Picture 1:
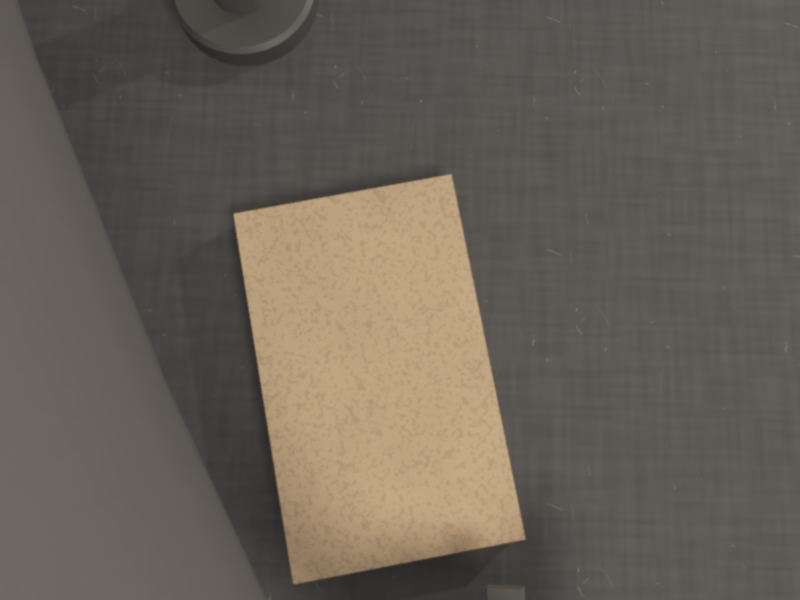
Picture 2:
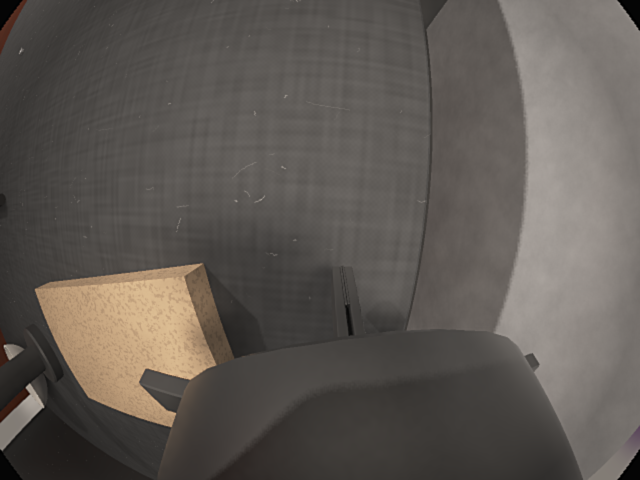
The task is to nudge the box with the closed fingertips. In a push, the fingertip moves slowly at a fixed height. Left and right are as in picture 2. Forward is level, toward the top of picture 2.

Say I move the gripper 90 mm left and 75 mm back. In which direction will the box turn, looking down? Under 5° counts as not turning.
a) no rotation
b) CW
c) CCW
b

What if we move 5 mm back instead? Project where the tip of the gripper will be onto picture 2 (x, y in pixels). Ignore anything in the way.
[340, 289]
